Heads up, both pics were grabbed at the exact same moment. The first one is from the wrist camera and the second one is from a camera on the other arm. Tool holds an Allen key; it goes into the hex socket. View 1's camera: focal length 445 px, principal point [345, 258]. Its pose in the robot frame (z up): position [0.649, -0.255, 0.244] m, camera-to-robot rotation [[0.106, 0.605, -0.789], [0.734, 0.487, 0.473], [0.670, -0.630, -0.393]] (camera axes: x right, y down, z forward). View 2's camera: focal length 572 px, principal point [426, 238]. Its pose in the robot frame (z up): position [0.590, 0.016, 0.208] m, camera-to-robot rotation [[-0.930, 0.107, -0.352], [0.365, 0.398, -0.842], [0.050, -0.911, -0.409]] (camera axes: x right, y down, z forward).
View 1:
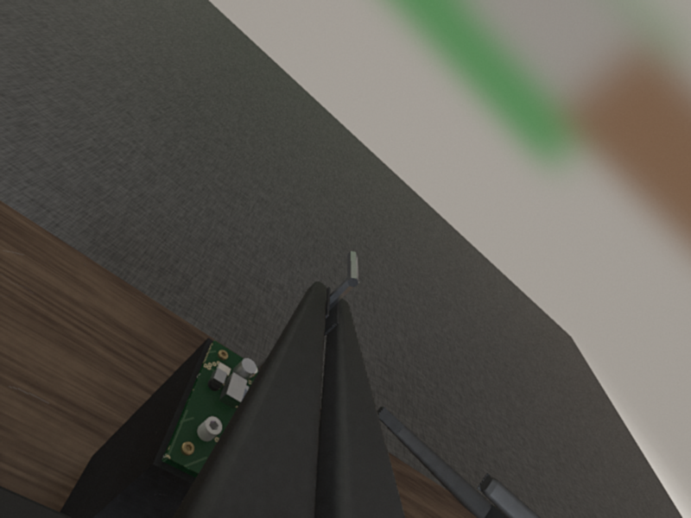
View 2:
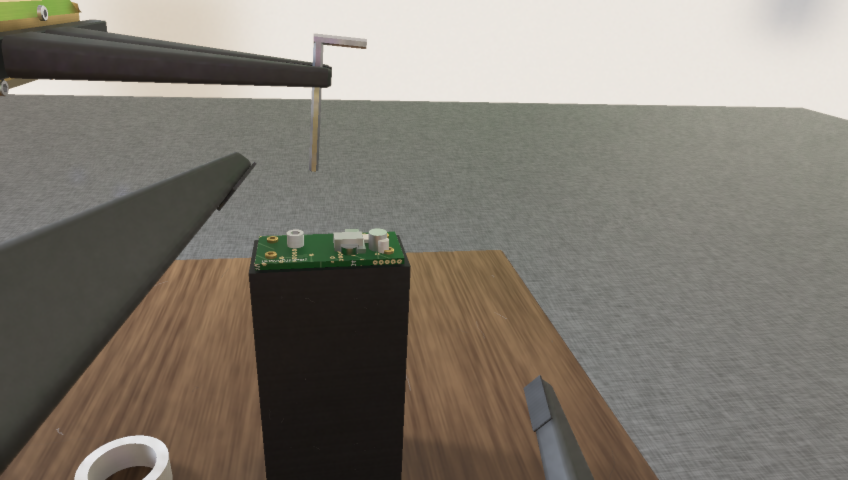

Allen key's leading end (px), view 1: [260, 370]
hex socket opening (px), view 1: [213, 425]
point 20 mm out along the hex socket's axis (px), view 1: [248, 395]
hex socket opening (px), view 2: [295, 232]
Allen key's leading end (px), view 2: [313, 170]
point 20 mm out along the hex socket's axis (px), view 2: [292, 183]
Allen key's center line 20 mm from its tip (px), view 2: [315, 116]
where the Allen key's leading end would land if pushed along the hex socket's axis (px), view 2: [315, 232]
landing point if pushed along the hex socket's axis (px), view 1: [219, 407]
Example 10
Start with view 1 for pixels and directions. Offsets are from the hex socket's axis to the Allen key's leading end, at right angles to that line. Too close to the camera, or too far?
Too far.
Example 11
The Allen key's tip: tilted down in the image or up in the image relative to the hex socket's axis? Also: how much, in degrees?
2° down
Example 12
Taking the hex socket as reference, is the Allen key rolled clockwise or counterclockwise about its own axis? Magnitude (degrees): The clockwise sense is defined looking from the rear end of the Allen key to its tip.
Can't tell exactly from this view: somewhere between 23° clockwise and 6° counterclockwise. A closer look or another angle would help.
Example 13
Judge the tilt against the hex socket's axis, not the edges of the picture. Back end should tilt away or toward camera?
toward
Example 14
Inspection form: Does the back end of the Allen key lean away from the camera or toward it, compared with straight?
The back end leans 3° away from the camera.
